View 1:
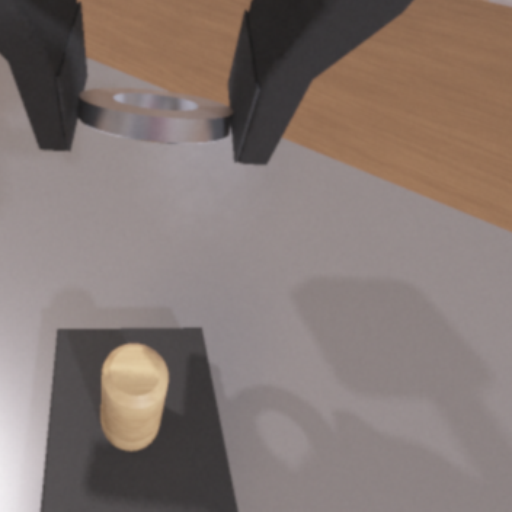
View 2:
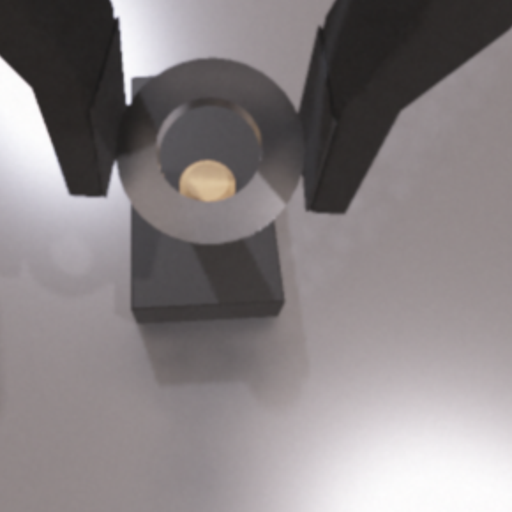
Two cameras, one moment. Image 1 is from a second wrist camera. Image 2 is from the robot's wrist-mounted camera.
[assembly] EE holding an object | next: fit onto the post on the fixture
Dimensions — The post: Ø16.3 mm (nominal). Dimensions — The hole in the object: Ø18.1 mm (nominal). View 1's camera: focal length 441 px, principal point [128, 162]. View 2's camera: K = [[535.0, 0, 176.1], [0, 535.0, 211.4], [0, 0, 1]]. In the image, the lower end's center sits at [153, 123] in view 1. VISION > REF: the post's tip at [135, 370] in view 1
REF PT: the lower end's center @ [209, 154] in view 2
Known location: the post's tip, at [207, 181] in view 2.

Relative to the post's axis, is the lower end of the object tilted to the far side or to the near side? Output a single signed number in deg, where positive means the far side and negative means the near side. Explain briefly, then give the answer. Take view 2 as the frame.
If it were straight, the object would be seen about 32° from end-on
It's seen about 13° from end-on
Its top leans 32 - 13 = 19° to the near side, so its lower end points to the far side
Answer: 19
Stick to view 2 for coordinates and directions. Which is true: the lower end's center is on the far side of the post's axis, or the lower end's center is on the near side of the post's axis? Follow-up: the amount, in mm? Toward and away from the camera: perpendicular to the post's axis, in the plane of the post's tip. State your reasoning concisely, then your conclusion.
View 2: lower end at [209, 154], post at [207, 181]
View 1: lower end at [153, 123], post at [135, 370]
Let g be the gap along the axis, d the offset away from view 2's camera, and s the offset to the right in view 2
s ≈ 0.2 mm
In view 2 it looks 4.7 mm out along the axis: 0.48 g + 0.88 d = 4.7
In view 1 it looks 48.0 mm out along the axis: 0.47 g - 0.88 d - 0.07 s = 48.0
Solving: g = 55.5 mm, d = -24.9 mm
Answer: 24.9 mm to the near side
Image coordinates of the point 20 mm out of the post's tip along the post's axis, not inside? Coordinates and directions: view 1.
[141, 322]
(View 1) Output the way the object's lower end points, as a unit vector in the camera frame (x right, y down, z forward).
[-0.10, 0.95, 0.31]
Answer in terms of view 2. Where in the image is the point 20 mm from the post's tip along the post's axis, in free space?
[208, 144]
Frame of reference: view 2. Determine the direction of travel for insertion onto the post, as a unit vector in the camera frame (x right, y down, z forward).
[0.04, 0.43, 0.90]
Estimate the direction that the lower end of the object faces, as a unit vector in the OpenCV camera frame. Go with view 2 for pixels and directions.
[0.09, 0.12, 0.99]
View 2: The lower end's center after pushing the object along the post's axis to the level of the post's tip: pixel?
[206, 262]
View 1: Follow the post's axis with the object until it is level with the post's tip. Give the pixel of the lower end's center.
[137, 285]
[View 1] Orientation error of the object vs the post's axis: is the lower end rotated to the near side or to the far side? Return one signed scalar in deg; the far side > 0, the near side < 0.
-19
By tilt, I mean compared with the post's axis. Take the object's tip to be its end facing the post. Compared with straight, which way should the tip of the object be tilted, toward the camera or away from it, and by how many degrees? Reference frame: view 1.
Away from the camera, 19°
